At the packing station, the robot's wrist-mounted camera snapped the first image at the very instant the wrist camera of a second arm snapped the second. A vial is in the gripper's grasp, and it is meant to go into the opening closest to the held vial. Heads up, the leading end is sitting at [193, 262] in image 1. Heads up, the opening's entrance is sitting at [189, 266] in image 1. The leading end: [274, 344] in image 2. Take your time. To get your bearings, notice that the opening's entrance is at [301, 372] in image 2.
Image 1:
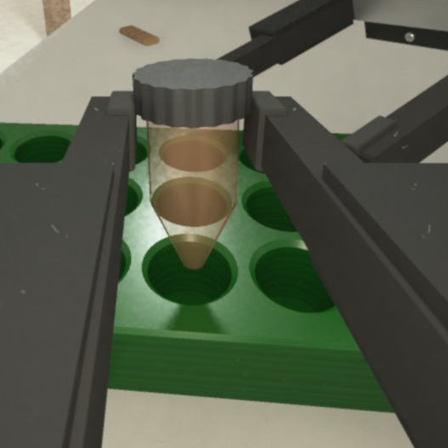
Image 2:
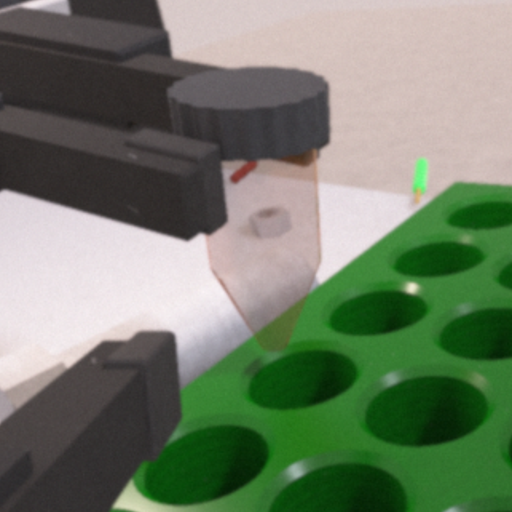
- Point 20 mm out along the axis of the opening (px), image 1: [191, 220]
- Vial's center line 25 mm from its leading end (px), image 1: [193, 193]
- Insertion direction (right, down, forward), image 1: [0.02, 0.87, 0.48]
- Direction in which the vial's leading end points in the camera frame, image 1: [0.04, 0.93, 0.36]
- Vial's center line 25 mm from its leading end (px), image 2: [265, 253]
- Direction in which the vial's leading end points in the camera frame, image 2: [0.02, 0.81, 0.59]
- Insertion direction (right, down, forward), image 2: [0.15, 0.83, 0.54]
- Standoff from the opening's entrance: 0.77 cm
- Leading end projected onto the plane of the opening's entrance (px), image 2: [280, 370]
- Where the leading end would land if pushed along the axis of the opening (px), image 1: [192, 279]

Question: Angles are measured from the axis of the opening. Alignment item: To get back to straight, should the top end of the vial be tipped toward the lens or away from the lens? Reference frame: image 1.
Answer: The top end should be tipped 7.7° toward the lens.

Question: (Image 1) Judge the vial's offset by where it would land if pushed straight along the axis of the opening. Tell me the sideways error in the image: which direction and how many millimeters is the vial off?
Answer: Right, 1.2 mm

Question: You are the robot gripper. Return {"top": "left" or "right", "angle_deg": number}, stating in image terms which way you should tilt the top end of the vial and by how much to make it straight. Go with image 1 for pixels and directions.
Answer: {"top": "right", "angle_deg": 2.1}

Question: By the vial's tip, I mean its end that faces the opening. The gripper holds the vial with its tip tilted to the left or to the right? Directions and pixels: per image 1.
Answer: The tip is tilted to the right.

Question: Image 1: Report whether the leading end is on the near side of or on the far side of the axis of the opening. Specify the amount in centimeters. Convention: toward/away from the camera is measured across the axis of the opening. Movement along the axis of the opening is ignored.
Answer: 0.58 cm to the near side
